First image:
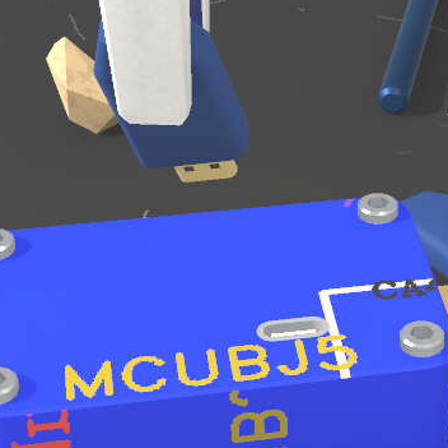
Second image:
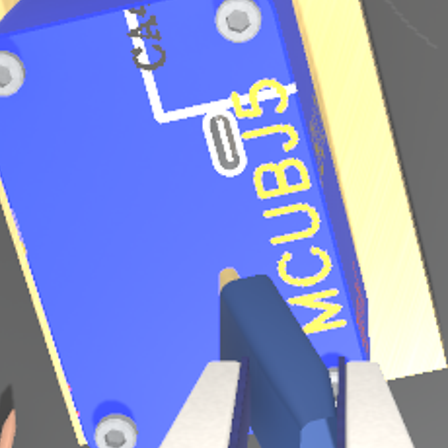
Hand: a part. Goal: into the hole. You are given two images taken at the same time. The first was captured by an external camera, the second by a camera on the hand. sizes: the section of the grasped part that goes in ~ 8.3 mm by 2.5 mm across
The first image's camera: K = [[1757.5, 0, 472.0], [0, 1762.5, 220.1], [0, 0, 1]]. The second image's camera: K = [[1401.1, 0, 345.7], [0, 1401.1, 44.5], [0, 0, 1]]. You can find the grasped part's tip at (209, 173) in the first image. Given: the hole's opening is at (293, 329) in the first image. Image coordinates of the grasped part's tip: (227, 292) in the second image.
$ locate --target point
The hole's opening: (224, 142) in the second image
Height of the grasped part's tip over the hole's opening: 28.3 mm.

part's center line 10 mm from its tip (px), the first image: (188, 131)
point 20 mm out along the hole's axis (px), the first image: (290, 216)
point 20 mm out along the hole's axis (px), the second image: (212, 192)
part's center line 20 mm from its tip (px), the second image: (280, 385)
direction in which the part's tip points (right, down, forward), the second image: [-0.39, -0.42, 0.82]
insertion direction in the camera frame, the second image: [0.00, -0.27, 0.96]
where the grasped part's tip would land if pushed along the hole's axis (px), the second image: (242, 210)
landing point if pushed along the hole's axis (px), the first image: (217, 336)
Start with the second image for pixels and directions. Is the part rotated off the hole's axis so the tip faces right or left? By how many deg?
left, 25°
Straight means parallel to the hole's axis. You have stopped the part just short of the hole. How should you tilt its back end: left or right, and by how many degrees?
Left, 25°
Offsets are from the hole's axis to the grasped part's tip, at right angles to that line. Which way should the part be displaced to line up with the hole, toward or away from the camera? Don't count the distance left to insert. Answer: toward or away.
toward
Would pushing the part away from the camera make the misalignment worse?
Yes
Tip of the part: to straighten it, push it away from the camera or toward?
Away
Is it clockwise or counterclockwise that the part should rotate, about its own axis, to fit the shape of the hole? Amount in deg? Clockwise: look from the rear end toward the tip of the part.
counterclockwise, 13°
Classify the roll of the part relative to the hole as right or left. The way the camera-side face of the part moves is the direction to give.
right
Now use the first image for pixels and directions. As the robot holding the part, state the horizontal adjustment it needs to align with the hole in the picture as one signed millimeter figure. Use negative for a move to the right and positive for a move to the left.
-11.2 mm
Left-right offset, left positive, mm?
11.2 mm
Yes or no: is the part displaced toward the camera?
Yes
